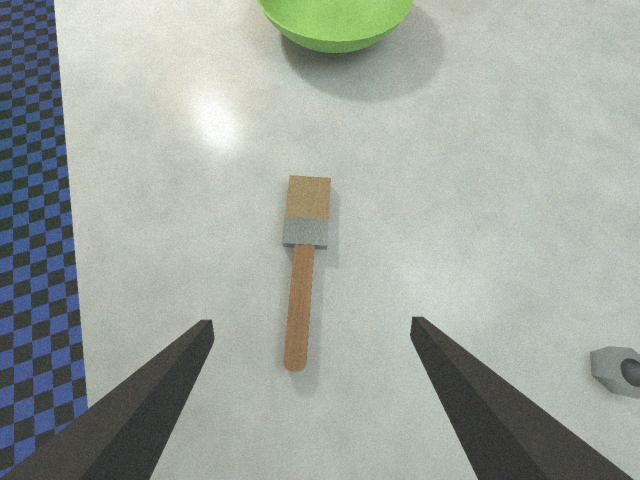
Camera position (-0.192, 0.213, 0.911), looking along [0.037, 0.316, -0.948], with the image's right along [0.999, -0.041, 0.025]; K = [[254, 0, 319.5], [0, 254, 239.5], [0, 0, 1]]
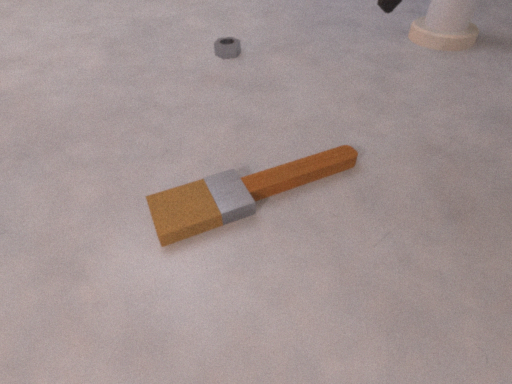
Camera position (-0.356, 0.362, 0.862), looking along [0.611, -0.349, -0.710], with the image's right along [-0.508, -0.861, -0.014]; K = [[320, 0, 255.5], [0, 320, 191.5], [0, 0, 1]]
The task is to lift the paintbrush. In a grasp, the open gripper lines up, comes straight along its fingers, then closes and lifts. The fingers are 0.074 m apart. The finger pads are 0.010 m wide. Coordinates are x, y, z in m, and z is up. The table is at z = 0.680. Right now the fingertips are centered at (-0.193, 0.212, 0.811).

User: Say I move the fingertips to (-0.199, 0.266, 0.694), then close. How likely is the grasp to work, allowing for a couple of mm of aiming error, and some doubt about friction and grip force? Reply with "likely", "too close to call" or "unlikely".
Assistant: too close to call
